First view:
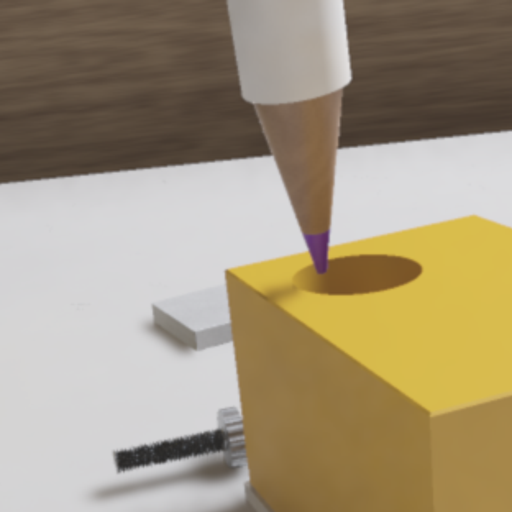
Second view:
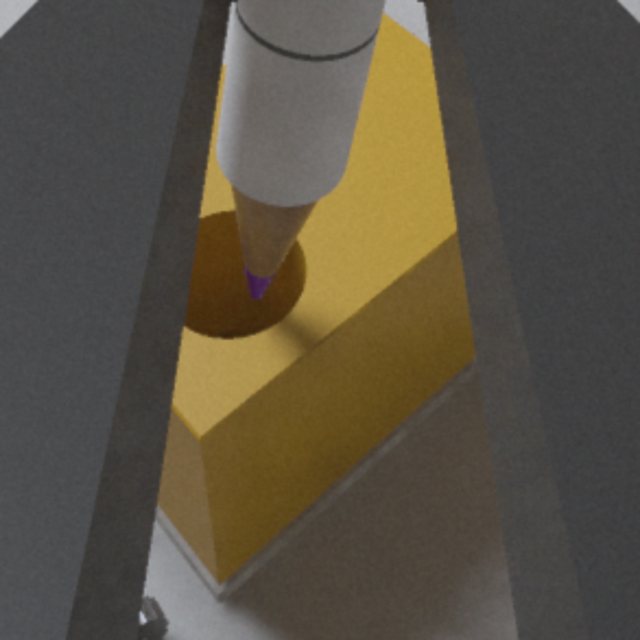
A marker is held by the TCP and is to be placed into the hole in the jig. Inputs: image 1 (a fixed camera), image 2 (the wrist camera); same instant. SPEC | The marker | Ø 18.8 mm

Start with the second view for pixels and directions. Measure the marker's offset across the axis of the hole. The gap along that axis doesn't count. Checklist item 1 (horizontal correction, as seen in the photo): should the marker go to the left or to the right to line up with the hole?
Left
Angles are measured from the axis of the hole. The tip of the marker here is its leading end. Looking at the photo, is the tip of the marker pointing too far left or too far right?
It's pointing too far left.
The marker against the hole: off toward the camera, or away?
toward the camera
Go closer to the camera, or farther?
Farther.
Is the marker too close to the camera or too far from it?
Too close
